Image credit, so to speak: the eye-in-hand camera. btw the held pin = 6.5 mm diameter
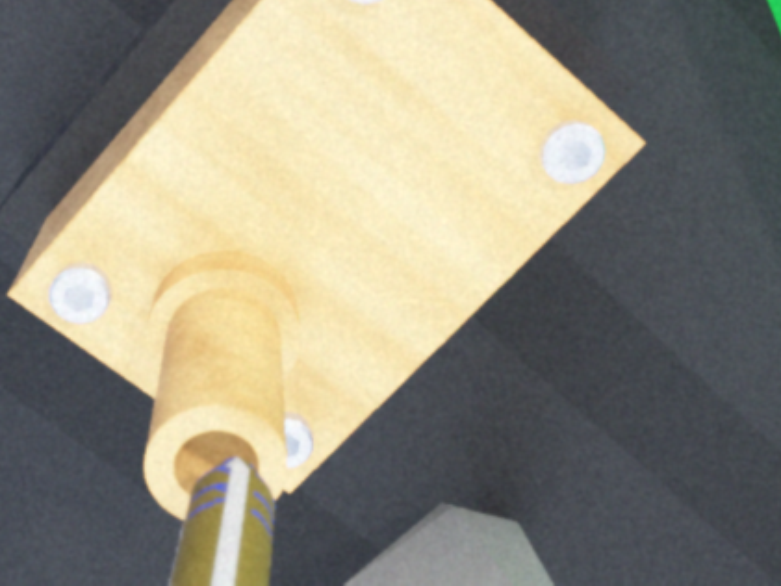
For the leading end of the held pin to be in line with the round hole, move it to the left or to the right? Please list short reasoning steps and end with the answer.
Leading end at (236, 476), round hole at (216, 467)
Gap along the axis ≈ 2.2 mm
Pushed straight in, it lands at (236, 459)
Its miss has a component of 20.0 px to the right
Scale that way ≈ 12.39 px/mm
Offset = 20.0 / 12.39 = 1.6 mm
=> left
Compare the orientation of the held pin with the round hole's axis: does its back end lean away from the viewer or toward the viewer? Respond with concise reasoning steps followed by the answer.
Leading end at (236, 476)
10 mm back along its center line: (223, 556)
If it were straight, that would be at (234, 570)
The difference has a component of 12.5 px toward the viewer
At about 11.87 px/mm, that's 12.5 / 11.87 = 1.1 mm
Its back end leans asin(1.1 / 10) = 6° that way, so its leading end points away from the viewer
=> toward
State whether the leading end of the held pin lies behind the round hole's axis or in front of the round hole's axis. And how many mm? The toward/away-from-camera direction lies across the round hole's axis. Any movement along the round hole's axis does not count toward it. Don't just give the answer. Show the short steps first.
Leading end at (236, 476), round hole at (216, 467)
Gap along the axis ≈ 2.2 mm
Pushed straight in, it lands at (236, 459)
Its miss has a component of 8.5 px toward the viewer
Scale that way ≈ 10.47 px/mm
Offset = 8.5 / 10.47 = 0.8 mm
=> in front, 0.8 mm
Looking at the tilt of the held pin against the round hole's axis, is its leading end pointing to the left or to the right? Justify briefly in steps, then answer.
Leading end at (236, 476)
10 mm back along its center line: (223, 556)
If it were straight, that would be at (234, 570)
The difference has a component of 11.1 px to the left
At about 14.6 px/mm, that's 11.1 / 14.6 = 0.8 mm
Its back end leans asin(0.8 / 10) = 5° that way, so its leading end points to the right
=> right
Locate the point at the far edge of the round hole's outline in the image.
(215, 503)
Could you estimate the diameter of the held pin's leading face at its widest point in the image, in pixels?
43 px
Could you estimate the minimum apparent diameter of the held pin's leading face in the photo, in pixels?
38 px
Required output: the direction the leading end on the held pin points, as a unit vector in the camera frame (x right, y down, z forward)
[0.04, -0.20, 0.98]
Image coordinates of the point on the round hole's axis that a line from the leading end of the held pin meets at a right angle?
(215, 485)
